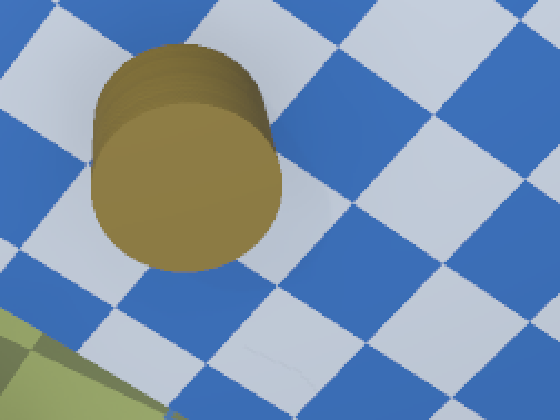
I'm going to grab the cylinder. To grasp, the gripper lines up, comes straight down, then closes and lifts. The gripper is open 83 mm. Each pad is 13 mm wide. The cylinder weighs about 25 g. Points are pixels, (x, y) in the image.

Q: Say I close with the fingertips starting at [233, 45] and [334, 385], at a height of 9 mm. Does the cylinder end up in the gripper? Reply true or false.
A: false
